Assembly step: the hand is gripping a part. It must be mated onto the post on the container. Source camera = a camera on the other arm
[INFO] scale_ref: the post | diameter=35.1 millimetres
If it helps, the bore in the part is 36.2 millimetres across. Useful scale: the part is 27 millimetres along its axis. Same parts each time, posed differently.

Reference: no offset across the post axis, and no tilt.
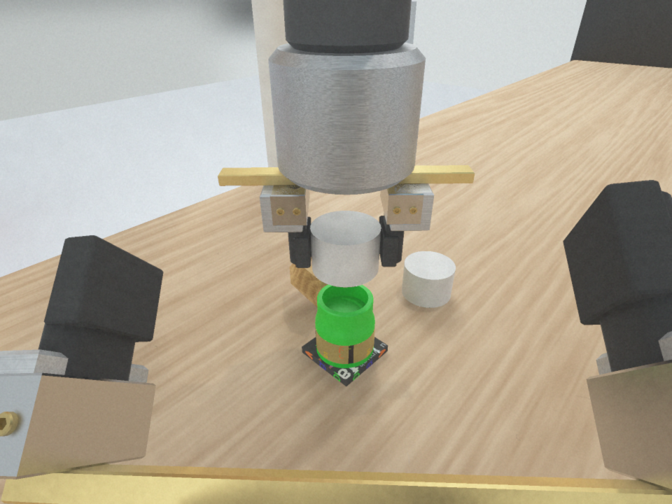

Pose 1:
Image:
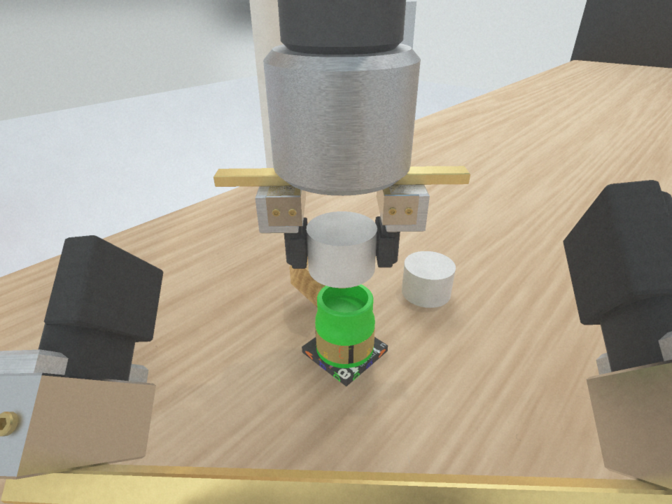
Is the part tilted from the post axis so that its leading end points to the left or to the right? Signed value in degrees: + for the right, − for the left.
0.0
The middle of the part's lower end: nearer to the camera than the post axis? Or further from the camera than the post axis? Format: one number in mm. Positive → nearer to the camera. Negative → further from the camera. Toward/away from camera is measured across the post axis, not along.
0.2
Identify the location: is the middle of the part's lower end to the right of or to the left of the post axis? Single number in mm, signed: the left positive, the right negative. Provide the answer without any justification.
2.1
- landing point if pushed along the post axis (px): [341, 297]
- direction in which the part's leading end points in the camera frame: [0.01, 0.84, 0.54]

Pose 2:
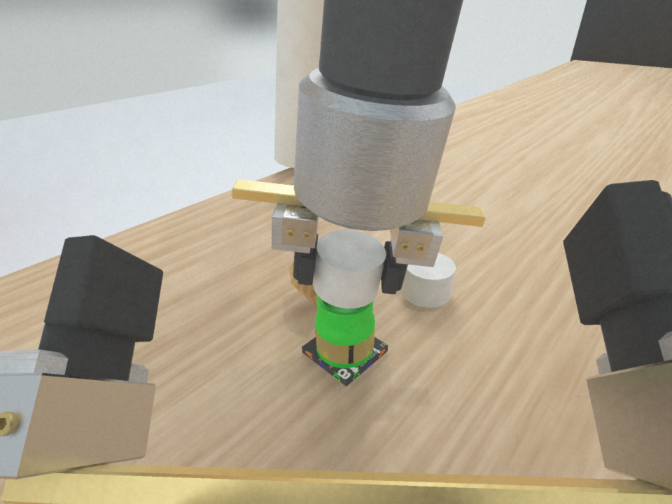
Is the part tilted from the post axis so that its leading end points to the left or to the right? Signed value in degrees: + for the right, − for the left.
-6.7
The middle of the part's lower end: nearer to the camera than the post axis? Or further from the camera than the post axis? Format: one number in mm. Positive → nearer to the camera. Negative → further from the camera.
2.5
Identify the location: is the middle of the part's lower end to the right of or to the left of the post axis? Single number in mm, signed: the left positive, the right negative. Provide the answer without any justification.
-0.2
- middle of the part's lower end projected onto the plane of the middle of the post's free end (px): [345, 299]
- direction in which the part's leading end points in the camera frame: [-0.11, 0.80, 0.59]

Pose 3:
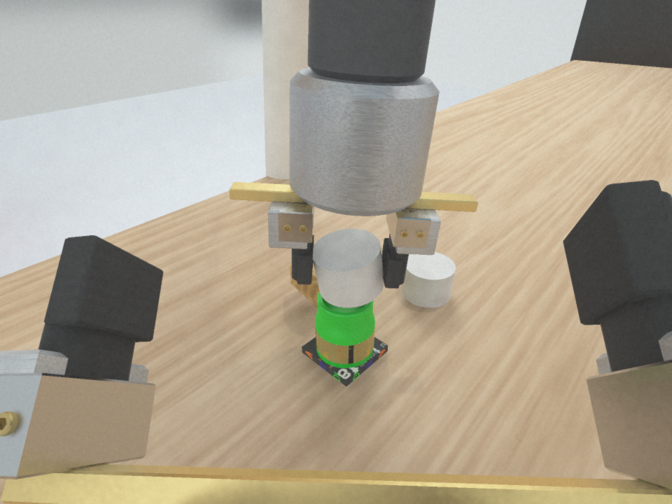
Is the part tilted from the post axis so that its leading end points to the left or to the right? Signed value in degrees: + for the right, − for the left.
7.4
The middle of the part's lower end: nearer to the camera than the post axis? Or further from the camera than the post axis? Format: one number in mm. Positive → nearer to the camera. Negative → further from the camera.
1.6
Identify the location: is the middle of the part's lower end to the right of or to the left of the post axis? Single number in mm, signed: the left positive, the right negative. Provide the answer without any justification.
-3.8
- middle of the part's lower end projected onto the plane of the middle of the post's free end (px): [351, 298]
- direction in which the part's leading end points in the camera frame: [0.14, 0.78, 0.61]

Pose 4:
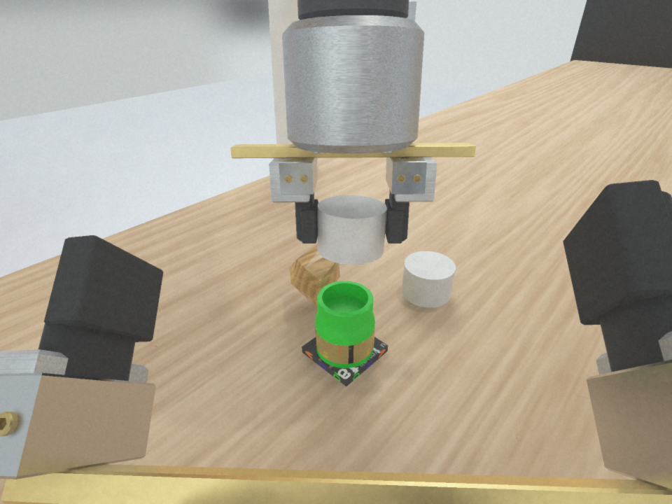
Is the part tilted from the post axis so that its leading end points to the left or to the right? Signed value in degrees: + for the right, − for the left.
-1.4
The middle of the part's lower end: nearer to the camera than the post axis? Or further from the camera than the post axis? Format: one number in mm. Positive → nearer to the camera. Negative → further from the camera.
-6.9
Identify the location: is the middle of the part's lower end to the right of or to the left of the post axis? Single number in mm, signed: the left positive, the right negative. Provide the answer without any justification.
-3.0
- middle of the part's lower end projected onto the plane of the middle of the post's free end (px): [350, 290]
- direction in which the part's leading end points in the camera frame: [-0.02, 0.90, 0.44]

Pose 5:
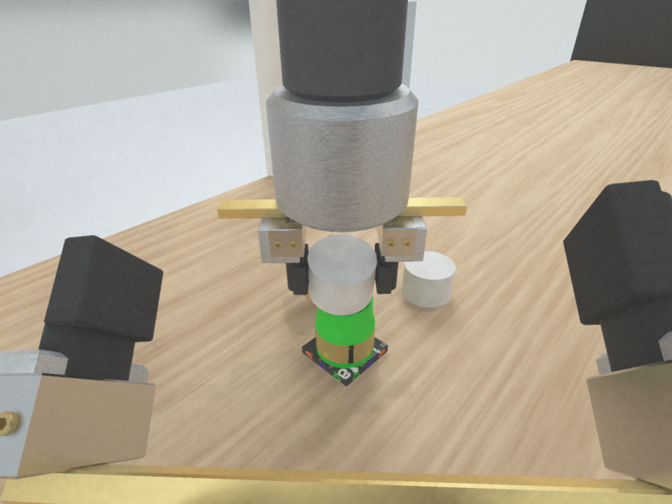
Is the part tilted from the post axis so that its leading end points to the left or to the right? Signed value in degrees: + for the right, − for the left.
-1.9
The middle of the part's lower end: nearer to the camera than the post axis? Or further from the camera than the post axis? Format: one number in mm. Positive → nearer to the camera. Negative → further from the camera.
0.6
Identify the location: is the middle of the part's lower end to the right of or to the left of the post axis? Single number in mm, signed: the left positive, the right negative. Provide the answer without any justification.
2.6
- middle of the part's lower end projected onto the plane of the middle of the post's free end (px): [340, 297]
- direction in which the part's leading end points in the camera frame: [-0.02, 0.70, 0.71]

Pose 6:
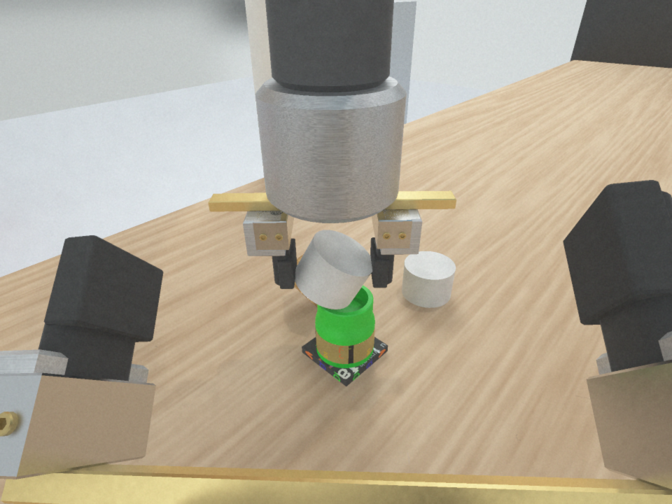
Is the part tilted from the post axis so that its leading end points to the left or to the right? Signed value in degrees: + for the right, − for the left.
-27.5
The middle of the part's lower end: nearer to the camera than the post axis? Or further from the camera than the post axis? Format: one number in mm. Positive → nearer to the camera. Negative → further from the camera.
0.0
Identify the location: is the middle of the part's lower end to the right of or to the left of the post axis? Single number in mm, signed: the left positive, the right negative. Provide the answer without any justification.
13.4
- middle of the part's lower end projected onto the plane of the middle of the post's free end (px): [323, 297]
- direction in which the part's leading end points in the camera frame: [-0.45, 0.73, 0.51]

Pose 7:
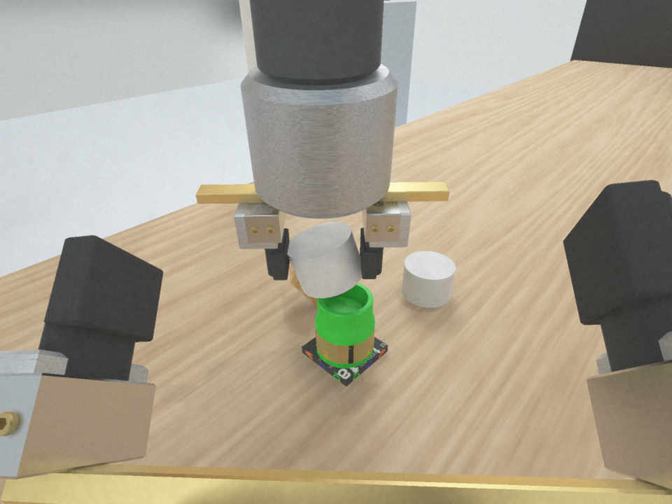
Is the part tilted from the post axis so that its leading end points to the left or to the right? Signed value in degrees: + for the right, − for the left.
17.0
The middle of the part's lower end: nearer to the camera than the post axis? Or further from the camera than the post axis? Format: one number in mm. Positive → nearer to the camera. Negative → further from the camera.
-0.6
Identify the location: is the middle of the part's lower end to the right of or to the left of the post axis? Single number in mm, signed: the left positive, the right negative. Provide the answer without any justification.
7.4
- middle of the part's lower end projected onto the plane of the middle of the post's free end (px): [333, 296]
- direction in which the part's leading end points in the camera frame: [0.30, 0.82, 0.48]
